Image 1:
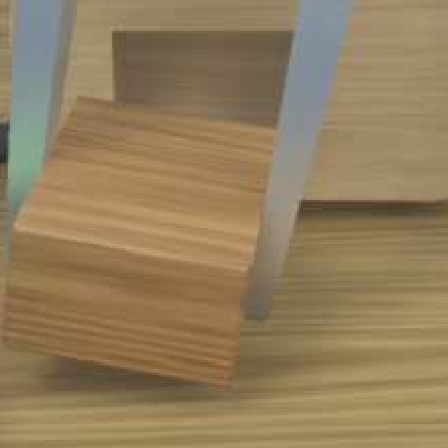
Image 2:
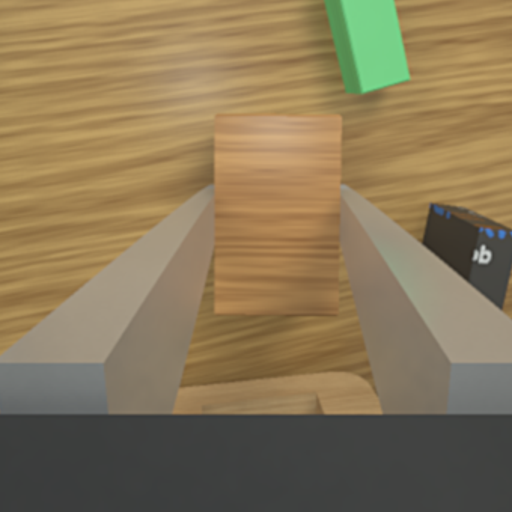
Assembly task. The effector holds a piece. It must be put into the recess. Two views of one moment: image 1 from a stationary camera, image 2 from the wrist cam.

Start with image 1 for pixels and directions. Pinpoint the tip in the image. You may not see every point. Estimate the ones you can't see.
(170, 165)

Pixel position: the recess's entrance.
(211, 90)

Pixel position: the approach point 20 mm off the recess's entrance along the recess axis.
(203, 113)

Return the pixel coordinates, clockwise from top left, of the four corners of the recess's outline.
(111, 30), (311, 30), (311, 149), (115, 148)

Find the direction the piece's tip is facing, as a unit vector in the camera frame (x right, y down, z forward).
[0.13, -0.40, 0.91]

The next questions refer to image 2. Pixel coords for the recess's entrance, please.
(265, 423)

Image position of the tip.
(276, 303)

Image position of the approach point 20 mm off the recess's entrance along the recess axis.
(265, 371)

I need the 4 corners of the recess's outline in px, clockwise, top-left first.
(201, 405), (316, 392), (336, 444), (203, 462)

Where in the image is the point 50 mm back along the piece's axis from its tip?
(277, 159)

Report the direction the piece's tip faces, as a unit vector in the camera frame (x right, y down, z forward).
[-0.01, 1.00, 0.07]

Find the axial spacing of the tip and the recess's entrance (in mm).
43 mm

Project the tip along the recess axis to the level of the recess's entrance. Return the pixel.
(276, 413)

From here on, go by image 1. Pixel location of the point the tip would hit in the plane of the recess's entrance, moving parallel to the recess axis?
(191, 110)

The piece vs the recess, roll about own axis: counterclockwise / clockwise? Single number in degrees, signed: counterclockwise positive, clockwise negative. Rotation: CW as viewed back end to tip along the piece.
-10

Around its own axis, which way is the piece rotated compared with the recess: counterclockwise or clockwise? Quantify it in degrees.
Clockwise, 10 degrees

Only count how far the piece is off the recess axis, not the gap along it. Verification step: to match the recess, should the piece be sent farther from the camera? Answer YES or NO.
NO

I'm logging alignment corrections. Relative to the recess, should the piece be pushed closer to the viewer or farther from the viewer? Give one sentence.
It should be pushed closer to the viewer.

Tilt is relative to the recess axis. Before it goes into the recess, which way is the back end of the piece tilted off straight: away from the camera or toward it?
The back end is tilted 5° away from the camera.
